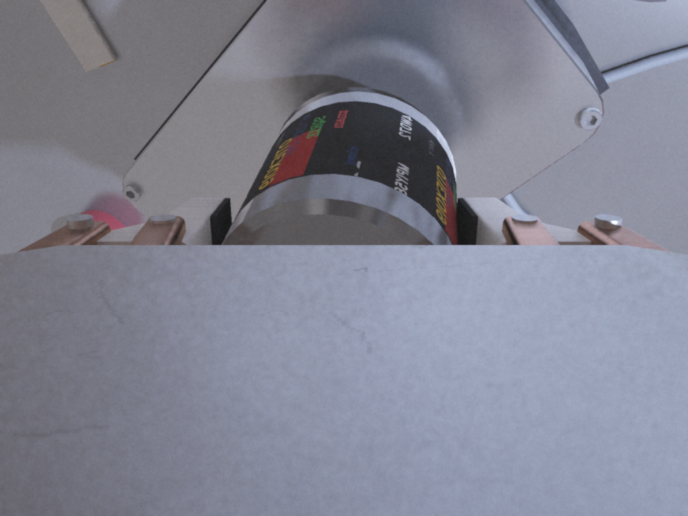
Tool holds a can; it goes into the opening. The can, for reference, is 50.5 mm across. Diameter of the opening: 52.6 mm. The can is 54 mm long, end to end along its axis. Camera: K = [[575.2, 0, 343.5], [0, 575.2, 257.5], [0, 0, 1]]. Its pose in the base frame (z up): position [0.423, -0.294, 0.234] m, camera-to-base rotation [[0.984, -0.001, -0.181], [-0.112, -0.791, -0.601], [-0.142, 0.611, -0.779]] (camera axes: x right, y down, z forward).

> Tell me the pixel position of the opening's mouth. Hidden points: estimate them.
(359, 172)
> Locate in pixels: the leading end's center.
(361, 178)
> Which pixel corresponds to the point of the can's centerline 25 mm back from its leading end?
(350, 230)
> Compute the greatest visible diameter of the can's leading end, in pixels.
170 px
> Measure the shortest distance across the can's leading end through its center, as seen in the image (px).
149 px
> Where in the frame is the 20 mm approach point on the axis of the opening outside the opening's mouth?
(350, 209)
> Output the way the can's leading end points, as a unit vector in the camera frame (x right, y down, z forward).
[0.14, -0.60, 0.79]
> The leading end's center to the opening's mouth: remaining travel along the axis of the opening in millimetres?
14 mm
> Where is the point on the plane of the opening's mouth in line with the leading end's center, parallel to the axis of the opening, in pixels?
(367, 154)
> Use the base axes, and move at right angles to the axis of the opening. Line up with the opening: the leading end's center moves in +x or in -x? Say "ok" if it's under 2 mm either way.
-x
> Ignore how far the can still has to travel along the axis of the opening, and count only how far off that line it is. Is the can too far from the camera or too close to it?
Too close to the camera, by 6 mm.
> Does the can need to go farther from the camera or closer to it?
Farther from the camera, by 6 mm.
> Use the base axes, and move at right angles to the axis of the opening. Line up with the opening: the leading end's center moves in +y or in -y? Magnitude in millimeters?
-y, 6 mm
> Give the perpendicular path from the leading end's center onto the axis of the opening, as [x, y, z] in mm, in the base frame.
[-2.9, -5.8, 0.0]
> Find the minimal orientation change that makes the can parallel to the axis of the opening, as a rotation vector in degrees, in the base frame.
[1, 0, 0]
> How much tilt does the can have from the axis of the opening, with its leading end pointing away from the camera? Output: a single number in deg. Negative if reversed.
1
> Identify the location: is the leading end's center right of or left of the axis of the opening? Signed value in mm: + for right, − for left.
1
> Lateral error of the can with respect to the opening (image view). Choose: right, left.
Right
